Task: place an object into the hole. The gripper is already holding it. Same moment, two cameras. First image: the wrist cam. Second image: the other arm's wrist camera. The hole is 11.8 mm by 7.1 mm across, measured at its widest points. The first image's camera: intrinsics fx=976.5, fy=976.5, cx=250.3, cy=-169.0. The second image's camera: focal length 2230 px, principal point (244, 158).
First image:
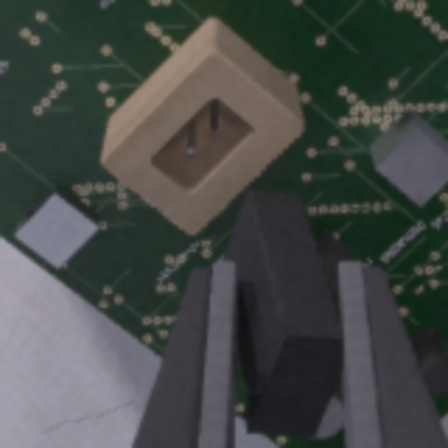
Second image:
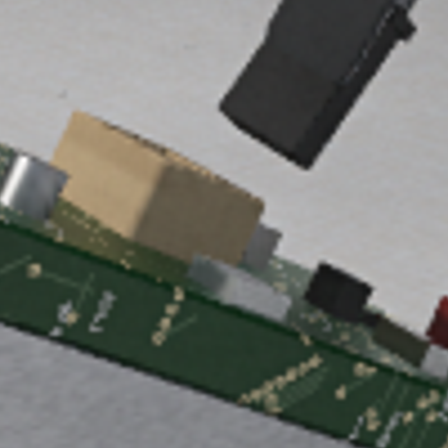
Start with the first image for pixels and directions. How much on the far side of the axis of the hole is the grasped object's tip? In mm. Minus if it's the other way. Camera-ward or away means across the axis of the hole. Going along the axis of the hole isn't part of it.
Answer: 8

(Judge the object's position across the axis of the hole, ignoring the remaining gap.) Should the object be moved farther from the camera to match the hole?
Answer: No

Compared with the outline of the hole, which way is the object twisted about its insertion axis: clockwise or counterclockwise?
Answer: It's twisted counterclockwise.

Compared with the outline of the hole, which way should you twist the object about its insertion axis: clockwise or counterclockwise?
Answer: Twist it clockwise.

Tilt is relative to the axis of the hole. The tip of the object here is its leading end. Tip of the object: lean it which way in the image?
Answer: Right

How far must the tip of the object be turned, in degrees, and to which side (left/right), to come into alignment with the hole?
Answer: 8 degrees, right

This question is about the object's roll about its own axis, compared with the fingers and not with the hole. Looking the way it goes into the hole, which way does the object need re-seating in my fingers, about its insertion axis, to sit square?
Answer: Counterclockwise

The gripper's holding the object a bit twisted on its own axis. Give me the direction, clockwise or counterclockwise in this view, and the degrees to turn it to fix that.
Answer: Counterclockwise, 19°

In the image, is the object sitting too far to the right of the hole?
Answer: Yes

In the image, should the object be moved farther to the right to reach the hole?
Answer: No

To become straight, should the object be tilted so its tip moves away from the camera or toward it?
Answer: It should be tilted so its tip moves away from the camera.
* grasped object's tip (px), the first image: (260, 230)
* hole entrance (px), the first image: (202, 146)
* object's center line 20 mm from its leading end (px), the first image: (299, 380)
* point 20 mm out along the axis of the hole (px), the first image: (200, 254)
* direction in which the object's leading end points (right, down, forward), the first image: [-0.18, -0.36, 0.91]
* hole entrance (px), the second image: (170, 154)
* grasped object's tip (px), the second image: (261, 140)
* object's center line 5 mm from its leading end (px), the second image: (286, 104)
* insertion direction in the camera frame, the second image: [-0.43, 0.90, 0.04]
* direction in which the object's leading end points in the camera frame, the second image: [-0.57, 0.82, -0.08]
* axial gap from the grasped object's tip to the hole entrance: 6 mm
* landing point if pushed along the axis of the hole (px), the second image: (240, 185)
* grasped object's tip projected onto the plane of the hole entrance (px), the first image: (258, 201)
